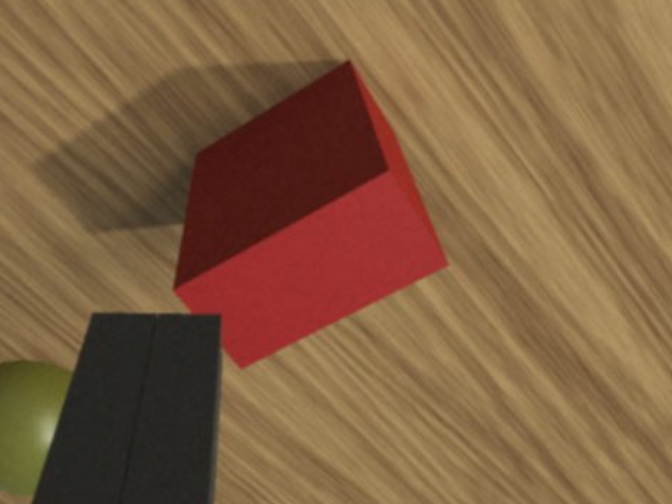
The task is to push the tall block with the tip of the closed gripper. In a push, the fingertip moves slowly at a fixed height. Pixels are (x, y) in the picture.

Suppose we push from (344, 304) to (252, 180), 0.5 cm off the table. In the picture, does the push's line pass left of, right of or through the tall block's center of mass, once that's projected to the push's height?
Left of it

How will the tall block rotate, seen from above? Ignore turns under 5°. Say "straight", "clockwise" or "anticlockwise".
clockwise
